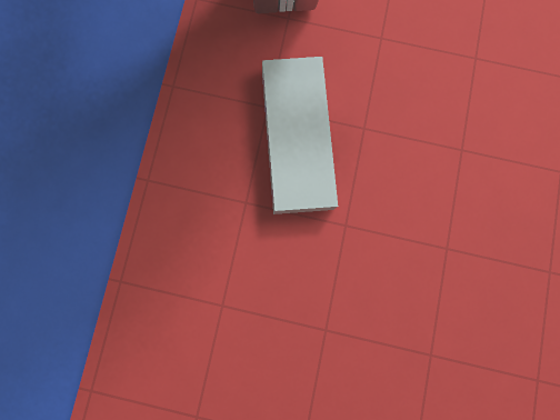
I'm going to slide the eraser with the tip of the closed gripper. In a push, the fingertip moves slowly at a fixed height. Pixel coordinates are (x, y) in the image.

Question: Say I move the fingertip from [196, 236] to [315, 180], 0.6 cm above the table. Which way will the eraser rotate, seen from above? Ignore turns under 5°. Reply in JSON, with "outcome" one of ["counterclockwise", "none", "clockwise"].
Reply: {"outcome": "counterclockwise"}

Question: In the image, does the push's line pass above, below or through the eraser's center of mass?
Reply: Below it

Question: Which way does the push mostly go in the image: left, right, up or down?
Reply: right
